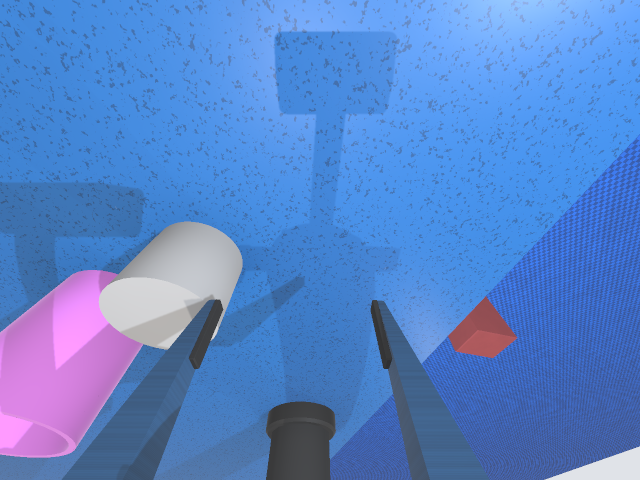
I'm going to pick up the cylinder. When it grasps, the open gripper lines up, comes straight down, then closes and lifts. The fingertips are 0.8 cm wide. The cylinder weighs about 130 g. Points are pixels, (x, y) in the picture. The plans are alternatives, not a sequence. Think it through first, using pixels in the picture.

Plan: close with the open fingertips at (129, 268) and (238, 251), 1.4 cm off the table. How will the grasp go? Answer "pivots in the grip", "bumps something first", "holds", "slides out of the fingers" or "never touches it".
Way in: clear.
The fingers overlap it by 3.9 cm from their tips.
Width at the pads: 5.8 cm
Once gripped, the pads press on it about 10° from head-on.
Weight: about 130 g
Center of mass: (183, 283), 1.0 cm horizontally from the middle of where it's gripped
The pads can hold that.
Answer: holds

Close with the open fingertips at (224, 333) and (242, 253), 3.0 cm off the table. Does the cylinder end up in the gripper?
Way in: clear.
The fingers overlap it by 2.2 cm from their tips.
They only catch its edge, so the first finger pushes it aside.
Answer: No.
